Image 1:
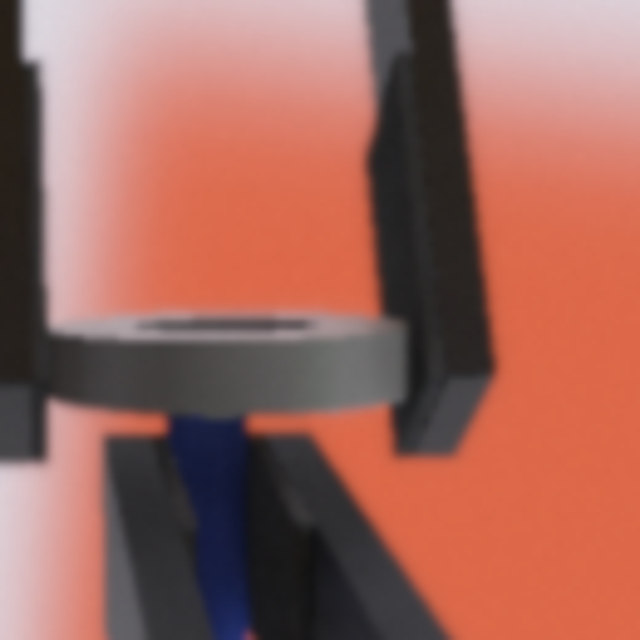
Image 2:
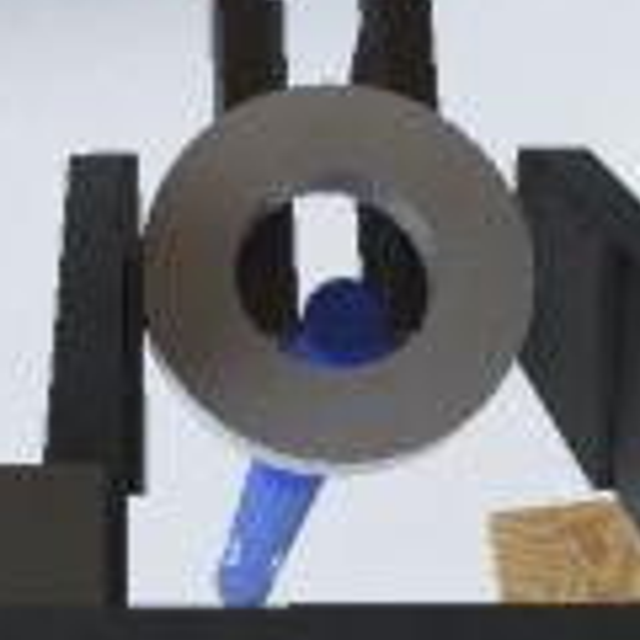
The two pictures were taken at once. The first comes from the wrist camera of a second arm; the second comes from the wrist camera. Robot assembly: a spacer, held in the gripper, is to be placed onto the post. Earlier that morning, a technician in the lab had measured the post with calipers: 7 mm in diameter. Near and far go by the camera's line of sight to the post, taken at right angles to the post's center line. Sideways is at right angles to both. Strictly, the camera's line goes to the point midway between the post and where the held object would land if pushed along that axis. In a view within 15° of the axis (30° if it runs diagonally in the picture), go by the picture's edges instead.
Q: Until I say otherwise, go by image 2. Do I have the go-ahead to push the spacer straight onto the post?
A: Yes. It's lined up and straight, so guide it straight on.
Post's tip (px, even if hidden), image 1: (206, 402)
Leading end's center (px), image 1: (224, 395)
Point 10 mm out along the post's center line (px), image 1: (205, 285)
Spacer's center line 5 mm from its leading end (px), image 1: (224, 336)
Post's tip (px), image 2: (347, 317)
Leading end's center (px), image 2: (329, 288)
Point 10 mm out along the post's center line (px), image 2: (359, 284)
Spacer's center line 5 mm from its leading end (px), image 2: (335, 271)
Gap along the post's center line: 0.8 mm
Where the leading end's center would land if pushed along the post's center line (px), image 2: (328, 291)
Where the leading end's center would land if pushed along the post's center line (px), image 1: (224, 405)

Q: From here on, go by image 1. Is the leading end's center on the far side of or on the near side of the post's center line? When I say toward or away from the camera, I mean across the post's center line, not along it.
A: Near side

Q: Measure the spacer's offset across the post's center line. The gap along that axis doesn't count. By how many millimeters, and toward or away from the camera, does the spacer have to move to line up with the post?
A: 2.0 mm away from the camera.
